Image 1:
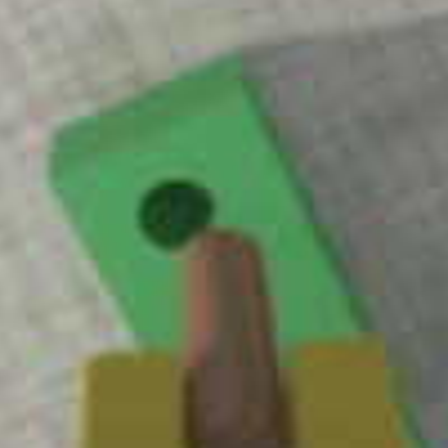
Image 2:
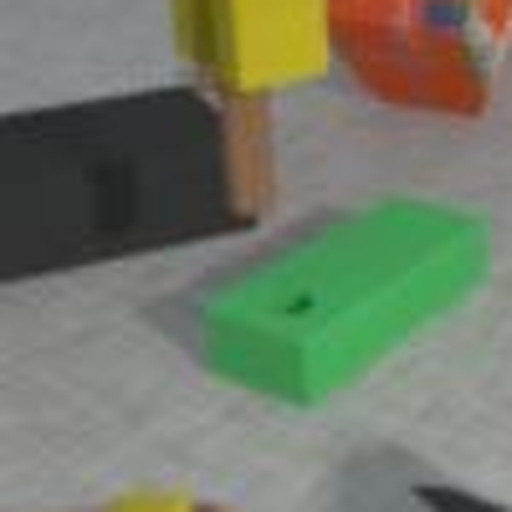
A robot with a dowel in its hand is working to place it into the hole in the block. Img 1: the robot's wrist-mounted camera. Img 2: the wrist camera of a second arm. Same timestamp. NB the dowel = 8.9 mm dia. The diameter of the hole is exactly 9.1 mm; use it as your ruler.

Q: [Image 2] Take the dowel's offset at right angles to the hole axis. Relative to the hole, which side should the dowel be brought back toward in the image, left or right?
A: Right

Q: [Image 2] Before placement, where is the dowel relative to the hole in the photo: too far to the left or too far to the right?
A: It's too far to the left.

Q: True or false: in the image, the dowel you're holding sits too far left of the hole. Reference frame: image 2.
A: True

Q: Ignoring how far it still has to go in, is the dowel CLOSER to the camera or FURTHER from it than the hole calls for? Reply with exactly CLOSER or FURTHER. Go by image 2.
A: FURTHER
